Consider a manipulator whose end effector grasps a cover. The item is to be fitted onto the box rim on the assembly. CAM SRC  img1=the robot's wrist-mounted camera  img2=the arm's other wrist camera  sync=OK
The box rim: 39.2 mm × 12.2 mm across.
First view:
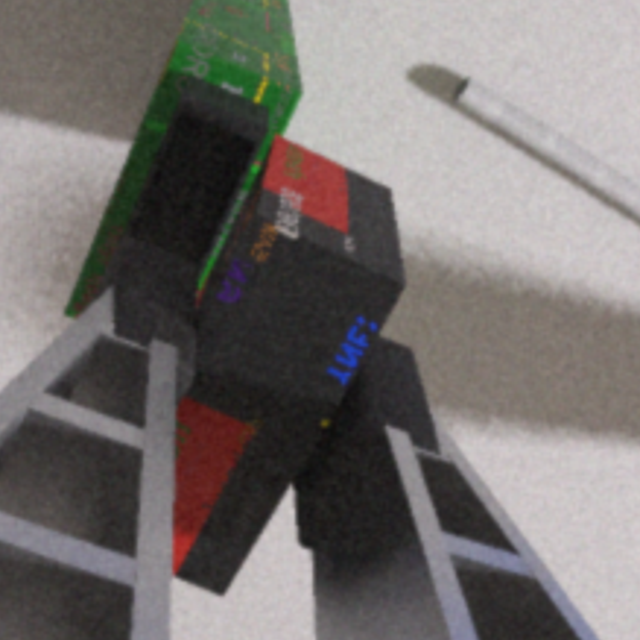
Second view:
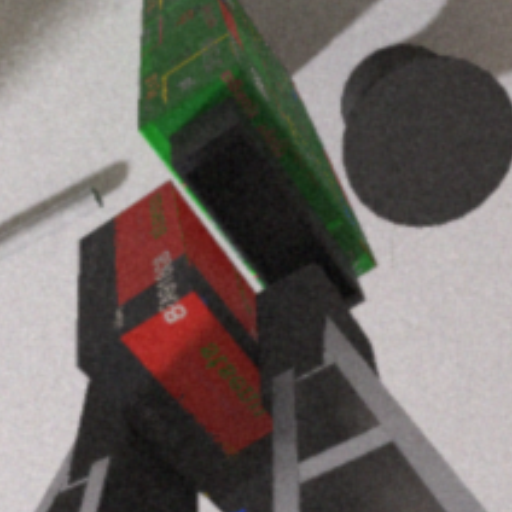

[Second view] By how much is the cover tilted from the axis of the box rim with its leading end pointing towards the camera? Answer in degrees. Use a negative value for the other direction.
-2
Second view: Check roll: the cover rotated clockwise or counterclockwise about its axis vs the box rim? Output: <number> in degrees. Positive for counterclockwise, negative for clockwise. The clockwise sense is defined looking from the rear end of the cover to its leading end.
-1
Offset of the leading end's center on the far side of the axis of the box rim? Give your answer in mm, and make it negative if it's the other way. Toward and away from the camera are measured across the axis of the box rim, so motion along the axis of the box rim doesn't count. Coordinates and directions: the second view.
5.5
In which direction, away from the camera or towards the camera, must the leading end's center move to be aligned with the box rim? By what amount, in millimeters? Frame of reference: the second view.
5.5 mm towards
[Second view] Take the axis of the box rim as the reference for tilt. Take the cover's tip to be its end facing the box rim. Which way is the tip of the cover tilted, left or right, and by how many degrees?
Left, 4 degrees
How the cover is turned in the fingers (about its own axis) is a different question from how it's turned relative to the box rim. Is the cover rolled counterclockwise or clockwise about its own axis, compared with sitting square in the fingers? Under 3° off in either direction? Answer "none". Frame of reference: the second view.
none
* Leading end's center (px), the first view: (261, 304)
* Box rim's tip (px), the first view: (170, 239)
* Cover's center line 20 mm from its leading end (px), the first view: (247, 375)
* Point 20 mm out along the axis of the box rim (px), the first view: (155, 301)
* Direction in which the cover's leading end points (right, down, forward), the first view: [0.11, -0.32, 0.94]
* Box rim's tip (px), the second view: (274, 237)
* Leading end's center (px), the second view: (206, 311)
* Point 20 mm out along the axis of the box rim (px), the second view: (294, 308)
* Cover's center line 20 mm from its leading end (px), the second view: (225, 390)
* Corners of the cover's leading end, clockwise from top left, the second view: (79, 238), (169, 177), (319, 373), (238, 422)
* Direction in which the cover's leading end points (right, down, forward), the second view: [-0.14, -0.40, 0.90]
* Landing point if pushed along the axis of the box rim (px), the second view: (203, 281)
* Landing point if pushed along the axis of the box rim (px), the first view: (261, 277)
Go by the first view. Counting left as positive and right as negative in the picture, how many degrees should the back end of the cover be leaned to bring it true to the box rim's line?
-4°
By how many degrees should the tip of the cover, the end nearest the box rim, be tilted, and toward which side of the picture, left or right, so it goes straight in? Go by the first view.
4° to the left
